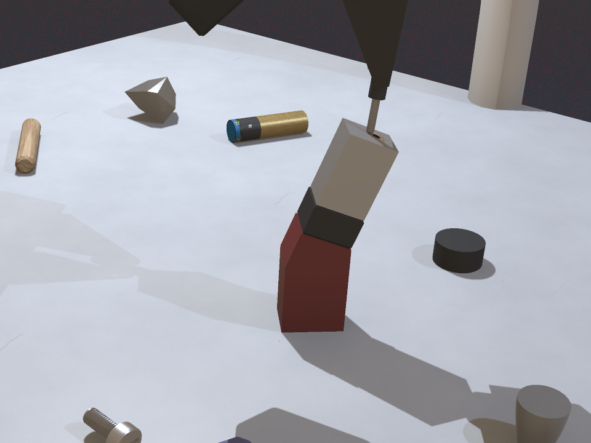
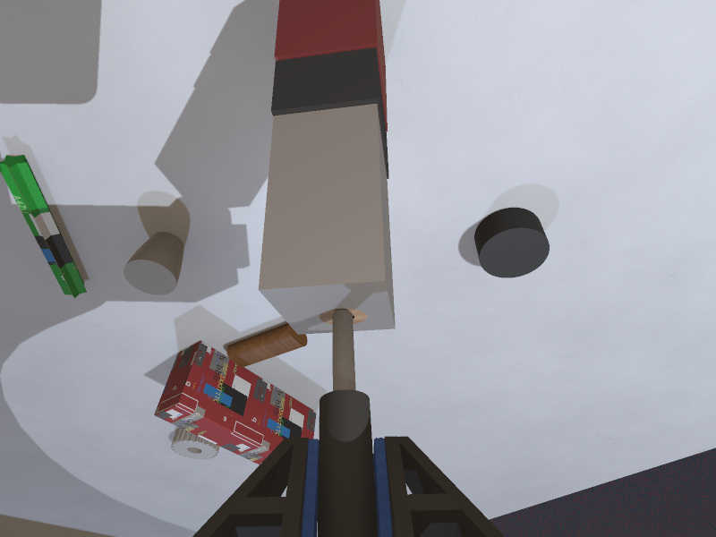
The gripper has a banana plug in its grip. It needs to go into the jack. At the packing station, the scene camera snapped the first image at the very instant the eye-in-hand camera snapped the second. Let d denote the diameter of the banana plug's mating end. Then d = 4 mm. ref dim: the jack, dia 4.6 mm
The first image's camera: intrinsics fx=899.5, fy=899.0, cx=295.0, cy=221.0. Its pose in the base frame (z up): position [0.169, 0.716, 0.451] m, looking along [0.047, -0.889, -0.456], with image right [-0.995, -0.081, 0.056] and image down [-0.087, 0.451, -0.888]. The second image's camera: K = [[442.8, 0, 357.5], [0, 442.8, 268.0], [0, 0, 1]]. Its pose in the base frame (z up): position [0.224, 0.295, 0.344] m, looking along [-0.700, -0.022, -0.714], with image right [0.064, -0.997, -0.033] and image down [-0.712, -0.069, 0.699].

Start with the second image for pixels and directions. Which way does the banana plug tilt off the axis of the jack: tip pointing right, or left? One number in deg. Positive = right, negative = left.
-1

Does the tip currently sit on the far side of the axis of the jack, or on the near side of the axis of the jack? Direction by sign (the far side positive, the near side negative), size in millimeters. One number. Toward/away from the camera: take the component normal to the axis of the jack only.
-3.7

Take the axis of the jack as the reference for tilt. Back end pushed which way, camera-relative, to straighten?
Away from the camera.

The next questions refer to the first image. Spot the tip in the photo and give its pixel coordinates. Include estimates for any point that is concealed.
x=369, y=132

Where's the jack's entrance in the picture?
x=376, y=136

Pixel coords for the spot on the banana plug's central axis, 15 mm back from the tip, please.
x=375, y=103

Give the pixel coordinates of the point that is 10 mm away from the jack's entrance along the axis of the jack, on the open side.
x=384, y=118

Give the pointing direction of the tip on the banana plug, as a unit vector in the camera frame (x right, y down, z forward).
[-0.15, 0.91, 0.38]

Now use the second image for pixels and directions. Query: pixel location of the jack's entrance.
x=343, y=317

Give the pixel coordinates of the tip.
x=342, y=313

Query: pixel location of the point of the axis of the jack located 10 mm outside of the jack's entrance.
x=343, y=365

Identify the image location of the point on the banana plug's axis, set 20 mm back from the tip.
x=344, y=411

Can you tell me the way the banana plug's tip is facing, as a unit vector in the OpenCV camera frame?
[-0.04, -0.76, 0.65]

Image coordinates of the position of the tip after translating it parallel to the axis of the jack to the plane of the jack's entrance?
x=342, y=310

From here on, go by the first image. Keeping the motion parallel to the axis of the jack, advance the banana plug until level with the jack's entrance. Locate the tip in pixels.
x=369, y=133
